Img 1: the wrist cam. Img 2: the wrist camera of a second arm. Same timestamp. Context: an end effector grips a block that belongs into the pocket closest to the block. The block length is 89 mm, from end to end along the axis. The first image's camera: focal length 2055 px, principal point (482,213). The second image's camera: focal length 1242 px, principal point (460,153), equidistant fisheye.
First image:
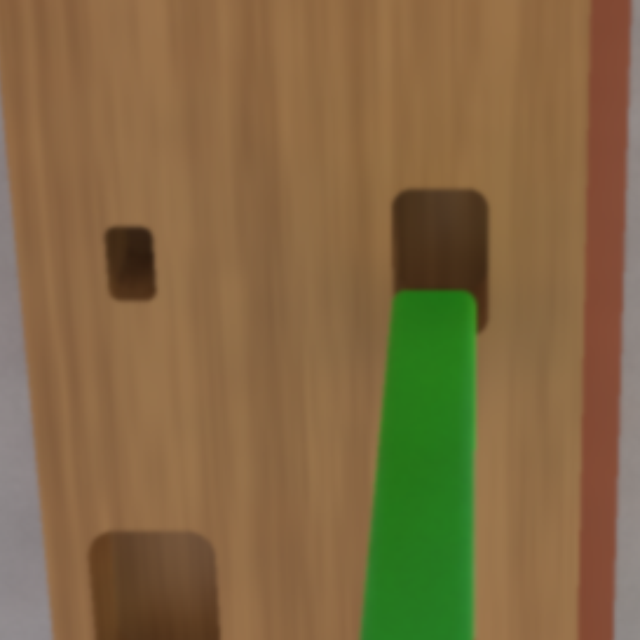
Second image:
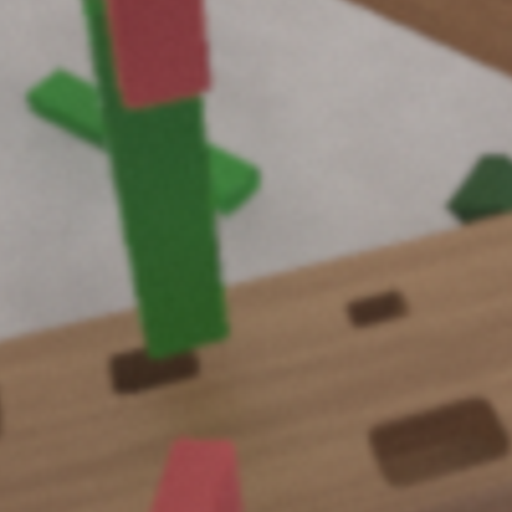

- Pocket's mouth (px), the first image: (440,263)
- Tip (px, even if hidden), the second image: (186,334)
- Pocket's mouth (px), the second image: (153,366)
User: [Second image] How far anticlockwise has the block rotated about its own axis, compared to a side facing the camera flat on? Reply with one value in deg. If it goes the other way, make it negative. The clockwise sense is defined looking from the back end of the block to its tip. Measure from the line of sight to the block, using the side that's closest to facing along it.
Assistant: +6.2
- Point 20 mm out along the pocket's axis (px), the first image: (437,337)
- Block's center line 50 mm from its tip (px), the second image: (158,159)
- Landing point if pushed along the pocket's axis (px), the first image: (435,324)
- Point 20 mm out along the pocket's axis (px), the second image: (141,305)
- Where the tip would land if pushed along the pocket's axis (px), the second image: (190,359)
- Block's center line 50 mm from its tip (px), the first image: (422,591)
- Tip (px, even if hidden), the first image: (434,355)
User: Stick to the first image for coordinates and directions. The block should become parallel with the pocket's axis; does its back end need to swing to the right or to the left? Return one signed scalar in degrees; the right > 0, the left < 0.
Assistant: 0.0
